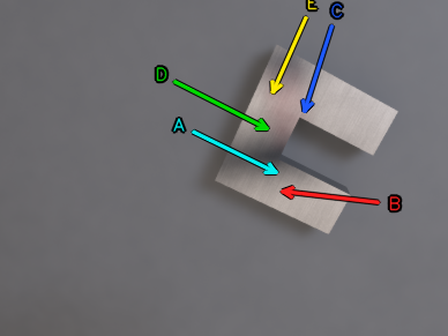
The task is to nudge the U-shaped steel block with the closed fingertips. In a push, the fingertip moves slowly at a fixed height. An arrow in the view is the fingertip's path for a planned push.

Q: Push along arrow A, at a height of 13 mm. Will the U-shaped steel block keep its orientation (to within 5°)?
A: No
